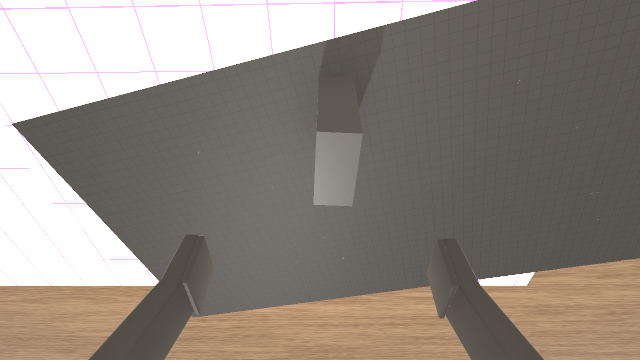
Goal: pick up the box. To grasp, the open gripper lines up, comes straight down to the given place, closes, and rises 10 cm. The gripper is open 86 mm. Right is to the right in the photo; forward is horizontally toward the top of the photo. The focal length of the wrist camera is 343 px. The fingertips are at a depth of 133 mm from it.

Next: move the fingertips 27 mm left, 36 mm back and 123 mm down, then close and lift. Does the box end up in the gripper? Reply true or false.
false

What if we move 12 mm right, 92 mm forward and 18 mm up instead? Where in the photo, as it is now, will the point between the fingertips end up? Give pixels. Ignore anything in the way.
(385, 6)

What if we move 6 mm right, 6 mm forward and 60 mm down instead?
(333, 153)
